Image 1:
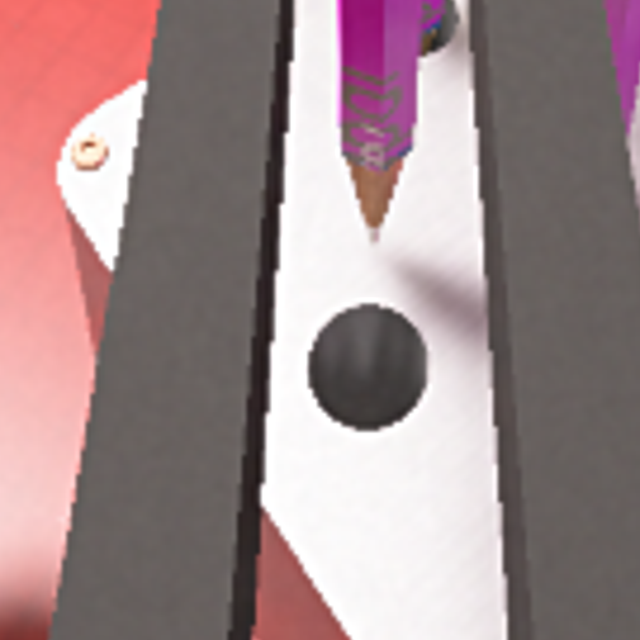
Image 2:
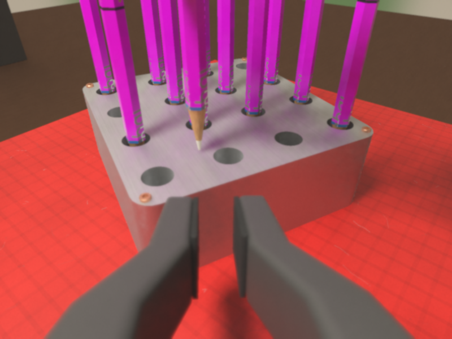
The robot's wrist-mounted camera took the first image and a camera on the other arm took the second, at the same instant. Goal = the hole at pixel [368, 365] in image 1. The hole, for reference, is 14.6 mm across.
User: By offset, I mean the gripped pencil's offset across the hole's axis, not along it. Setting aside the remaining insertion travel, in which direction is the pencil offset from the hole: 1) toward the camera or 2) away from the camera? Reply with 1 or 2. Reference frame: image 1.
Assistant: 2

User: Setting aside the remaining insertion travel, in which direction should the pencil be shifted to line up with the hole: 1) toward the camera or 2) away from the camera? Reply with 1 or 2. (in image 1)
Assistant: 1

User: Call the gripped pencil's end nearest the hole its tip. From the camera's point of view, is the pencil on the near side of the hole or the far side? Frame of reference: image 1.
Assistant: The far side.
